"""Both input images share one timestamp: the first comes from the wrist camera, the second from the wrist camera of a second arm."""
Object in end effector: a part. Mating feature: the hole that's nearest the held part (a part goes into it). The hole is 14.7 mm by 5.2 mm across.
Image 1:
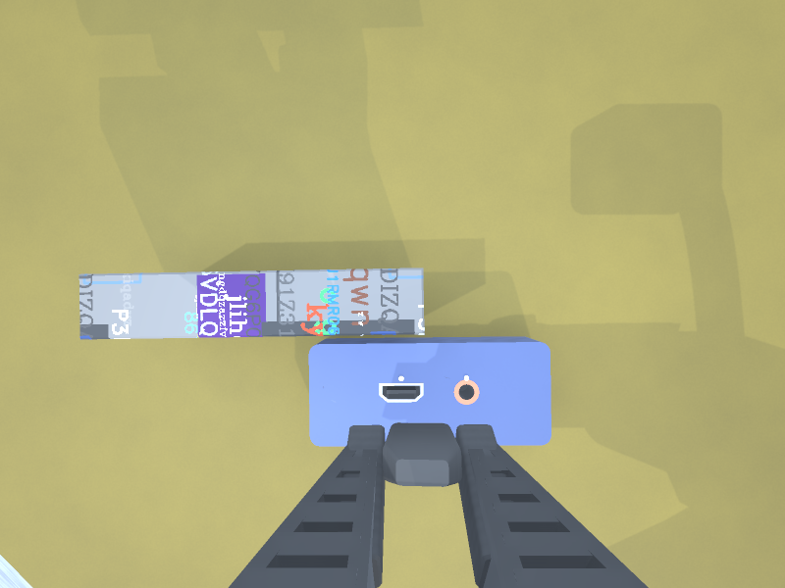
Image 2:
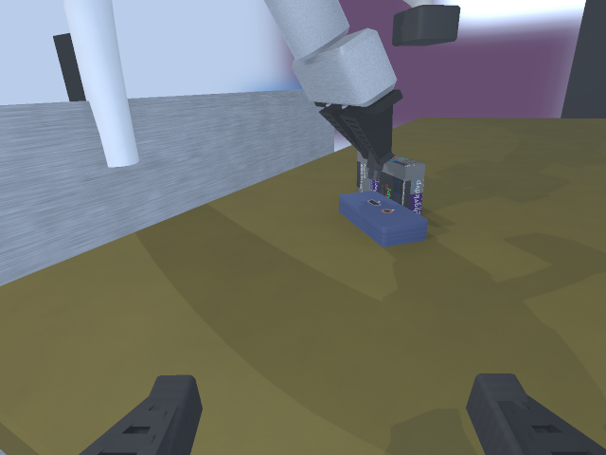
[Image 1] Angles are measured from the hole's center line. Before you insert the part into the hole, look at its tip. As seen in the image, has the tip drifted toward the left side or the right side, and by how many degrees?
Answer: The right side, 2 degrees
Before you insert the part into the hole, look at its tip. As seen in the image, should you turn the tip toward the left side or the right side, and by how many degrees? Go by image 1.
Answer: The left side, 2 degrees
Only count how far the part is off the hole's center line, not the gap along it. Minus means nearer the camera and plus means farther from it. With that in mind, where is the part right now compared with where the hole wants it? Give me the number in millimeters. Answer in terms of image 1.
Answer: +5.3 mm
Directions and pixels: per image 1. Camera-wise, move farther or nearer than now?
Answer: Nearer
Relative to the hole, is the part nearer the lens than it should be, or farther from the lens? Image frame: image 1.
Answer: Farther
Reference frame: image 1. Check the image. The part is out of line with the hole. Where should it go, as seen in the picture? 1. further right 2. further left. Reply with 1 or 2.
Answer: 2
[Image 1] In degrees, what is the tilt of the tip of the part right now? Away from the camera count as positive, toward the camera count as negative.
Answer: +11°
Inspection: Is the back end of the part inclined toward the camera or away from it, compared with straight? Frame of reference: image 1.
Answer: The back end is inclined 11° toward the camera.
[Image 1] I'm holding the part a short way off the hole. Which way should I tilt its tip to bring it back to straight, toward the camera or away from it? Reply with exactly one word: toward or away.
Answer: toward
